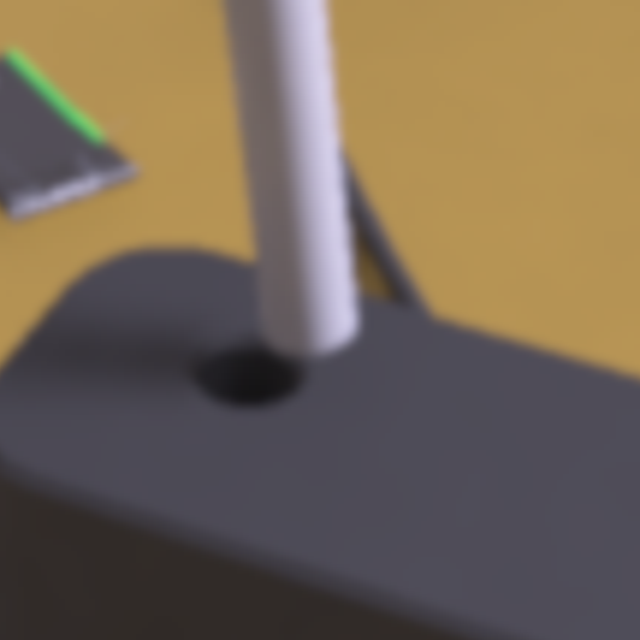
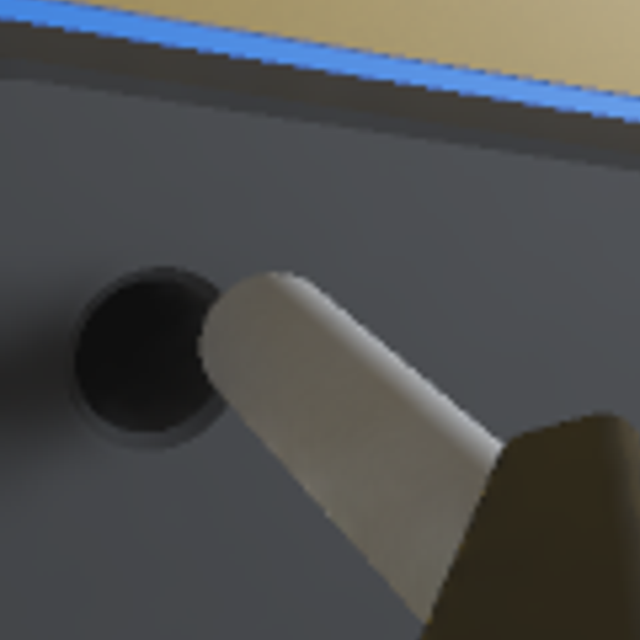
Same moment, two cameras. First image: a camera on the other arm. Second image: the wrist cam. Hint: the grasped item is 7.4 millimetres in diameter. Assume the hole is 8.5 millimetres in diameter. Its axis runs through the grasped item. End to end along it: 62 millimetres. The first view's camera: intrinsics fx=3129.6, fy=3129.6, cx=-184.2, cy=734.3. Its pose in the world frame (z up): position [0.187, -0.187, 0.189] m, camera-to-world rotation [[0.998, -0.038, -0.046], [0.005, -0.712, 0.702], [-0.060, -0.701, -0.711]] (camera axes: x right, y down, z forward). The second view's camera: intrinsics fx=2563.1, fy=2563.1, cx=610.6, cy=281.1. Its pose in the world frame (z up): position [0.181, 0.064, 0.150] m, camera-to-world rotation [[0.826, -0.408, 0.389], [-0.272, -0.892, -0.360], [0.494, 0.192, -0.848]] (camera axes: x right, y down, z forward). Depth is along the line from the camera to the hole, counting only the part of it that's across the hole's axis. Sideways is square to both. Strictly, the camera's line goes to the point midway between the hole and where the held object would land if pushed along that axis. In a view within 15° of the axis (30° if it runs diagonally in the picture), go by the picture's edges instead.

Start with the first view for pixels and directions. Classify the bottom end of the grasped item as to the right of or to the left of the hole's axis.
Right

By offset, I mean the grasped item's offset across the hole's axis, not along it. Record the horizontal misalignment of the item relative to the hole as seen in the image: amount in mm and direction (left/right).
5 mm right

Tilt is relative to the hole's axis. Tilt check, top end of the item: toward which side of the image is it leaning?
Left

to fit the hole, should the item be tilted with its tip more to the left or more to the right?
left
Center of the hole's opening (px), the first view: (247, 370)
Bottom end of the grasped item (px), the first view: (309, 326)
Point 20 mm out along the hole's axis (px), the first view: (257, 171)
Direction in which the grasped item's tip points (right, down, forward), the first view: [0.20, 0.71, 0.68]
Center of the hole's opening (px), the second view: (156, 359)
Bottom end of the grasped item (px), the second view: (270, 342)
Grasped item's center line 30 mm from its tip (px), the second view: (446, 514)
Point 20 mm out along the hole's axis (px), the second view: (304, 452)
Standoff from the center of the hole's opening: 5 mm
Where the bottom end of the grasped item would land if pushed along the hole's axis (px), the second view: (238, 324)
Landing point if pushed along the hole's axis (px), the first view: (306, 369)
